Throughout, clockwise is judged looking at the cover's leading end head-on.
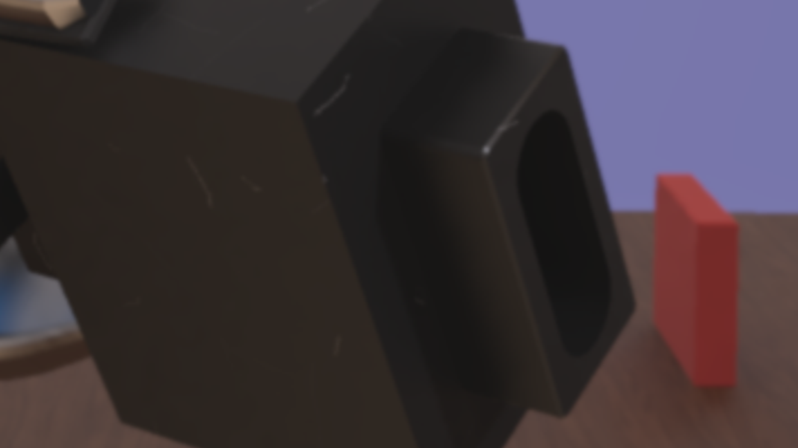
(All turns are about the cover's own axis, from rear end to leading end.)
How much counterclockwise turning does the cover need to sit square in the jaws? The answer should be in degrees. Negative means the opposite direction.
17
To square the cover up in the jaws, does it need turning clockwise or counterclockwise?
Counterclockwise
